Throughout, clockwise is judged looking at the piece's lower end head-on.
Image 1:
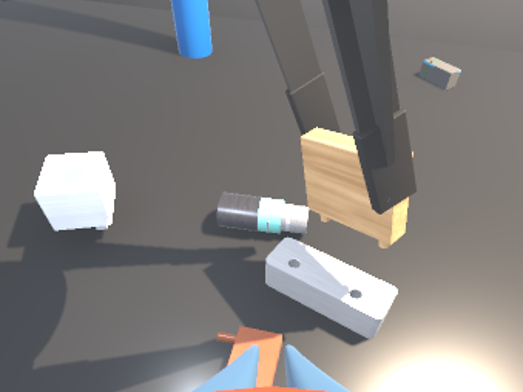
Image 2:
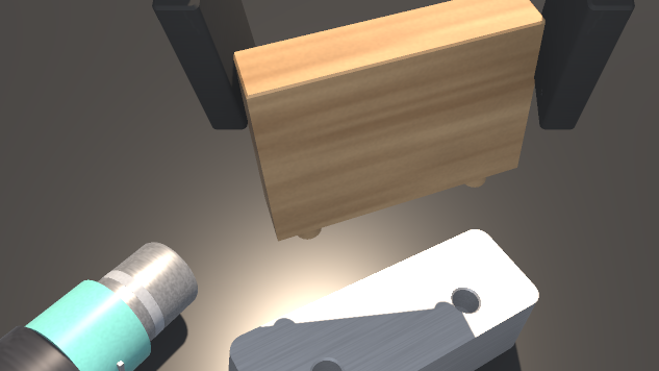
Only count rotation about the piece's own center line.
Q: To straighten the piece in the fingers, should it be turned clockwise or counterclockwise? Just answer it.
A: Counterclockwise
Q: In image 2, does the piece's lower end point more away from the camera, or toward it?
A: Away
